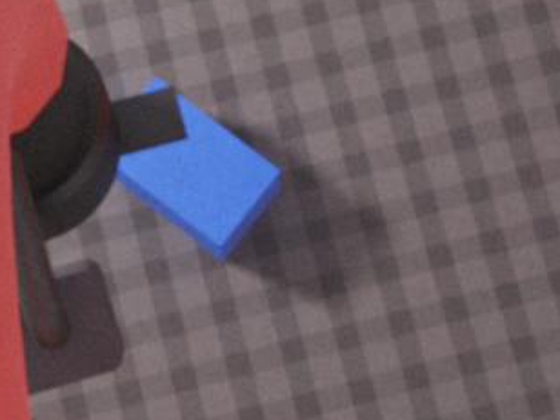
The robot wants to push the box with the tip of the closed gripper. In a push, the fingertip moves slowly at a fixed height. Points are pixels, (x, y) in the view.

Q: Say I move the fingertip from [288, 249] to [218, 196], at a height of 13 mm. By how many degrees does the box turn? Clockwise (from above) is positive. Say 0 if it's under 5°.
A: 0
